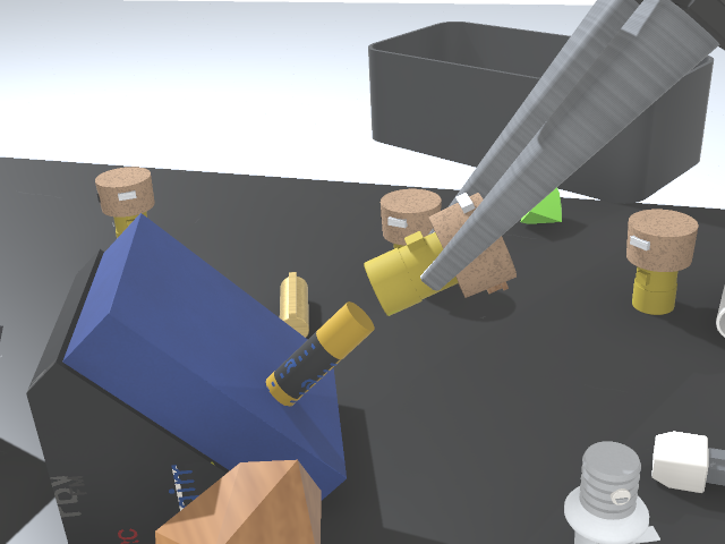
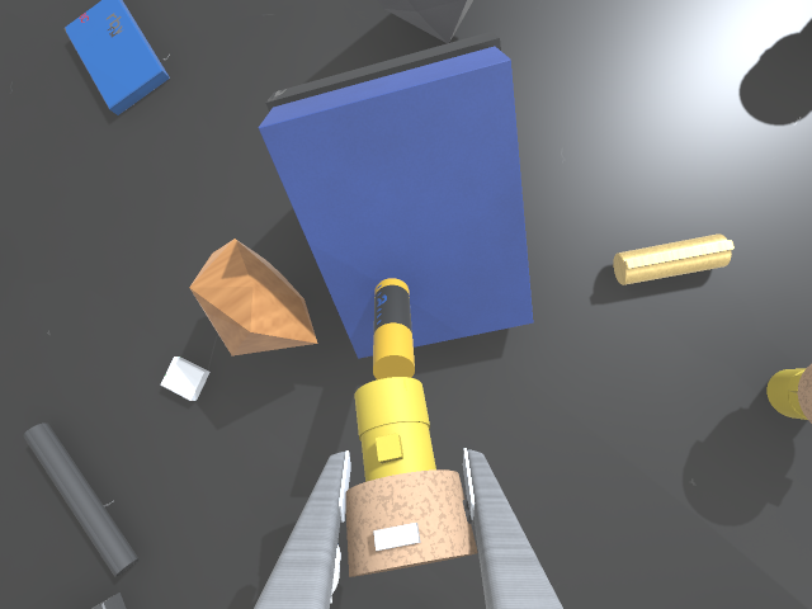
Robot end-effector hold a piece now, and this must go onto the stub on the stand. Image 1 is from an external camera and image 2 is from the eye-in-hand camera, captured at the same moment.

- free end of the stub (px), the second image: (393, 370)

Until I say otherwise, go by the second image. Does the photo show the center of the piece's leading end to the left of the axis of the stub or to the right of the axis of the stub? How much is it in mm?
2 mm left

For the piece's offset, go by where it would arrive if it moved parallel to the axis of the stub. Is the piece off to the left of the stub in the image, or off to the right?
It's off to the left.
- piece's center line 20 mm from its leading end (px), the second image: (399, 461)

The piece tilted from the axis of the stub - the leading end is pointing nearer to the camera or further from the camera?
nearer
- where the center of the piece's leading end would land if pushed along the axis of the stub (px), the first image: (353, 311)
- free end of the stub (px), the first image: (360, 316)

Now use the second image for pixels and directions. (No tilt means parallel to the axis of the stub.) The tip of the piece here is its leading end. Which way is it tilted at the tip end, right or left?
left
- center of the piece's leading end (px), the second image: (388, 390)
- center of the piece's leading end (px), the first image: (375, 289)
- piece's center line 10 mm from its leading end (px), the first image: (403, 277)
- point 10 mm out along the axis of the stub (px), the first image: (381, 296)

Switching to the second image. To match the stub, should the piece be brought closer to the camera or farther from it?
Farther

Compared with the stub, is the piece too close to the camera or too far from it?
Too close
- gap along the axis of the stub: 11 mm
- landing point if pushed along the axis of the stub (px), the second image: (388, 362)
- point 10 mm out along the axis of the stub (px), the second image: (394, 395)

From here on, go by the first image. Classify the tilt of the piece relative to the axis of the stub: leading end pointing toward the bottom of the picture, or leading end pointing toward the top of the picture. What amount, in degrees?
19° up

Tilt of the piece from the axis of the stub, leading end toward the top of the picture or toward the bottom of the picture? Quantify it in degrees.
19° up
